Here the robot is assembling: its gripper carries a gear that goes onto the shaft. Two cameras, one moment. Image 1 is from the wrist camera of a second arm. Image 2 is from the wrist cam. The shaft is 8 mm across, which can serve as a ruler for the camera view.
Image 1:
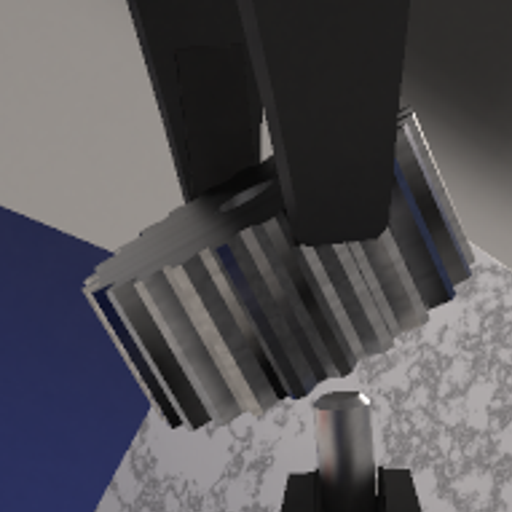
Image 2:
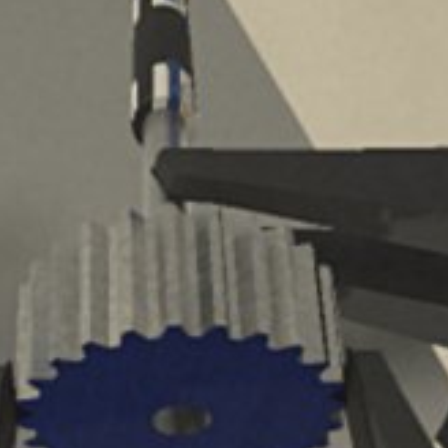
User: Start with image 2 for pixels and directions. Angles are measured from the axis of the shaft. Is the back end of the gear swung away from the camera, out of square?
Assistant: Yes
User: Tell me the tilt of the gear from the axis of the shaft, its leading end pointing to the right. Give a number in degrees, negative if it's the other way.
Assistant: 0
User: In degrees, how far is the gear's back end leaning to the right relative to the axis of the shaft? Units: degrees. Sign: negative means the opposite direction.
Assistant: 0
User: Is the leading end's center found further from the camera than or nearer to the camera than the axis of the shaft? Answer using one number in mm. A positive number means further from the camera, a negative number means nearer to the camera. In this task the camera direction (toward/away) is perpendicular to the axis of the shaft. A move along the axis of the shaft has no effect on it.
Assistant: 3
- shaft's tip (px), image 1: [340, 395]
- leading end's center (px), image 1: [313, 332]
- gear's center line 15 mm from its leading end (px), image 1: [260, 229]
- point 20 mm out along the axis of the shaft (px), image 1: [327, 245]
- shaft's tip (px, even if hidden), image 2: [168, 258]
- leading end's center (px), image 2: [176, 308]
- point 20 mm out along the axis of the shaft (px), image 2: [171, 328]
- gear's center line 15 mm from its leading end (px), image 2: [180, 393]
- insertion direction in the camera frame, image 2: [-0.01, -0.62, 0.78]
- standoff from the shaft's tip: 9 mm
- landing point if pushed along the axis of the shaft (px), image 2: [175, 277]
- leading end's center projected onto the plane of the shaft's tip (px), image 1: [319, 400]
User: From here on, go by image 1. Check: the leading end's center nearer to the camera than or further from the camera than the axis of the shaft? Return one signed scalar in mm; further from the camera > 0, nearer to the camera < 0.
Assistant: -2
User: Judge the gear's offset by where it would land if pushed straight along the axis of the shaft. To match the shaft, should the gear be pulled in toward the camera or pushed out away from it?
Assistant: Pushed out
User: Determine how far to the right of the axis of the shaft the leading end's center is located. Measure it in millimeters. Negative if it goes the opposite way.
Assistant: -3
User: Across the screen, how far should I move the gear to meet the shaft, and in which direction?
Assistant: 3 mm to the right
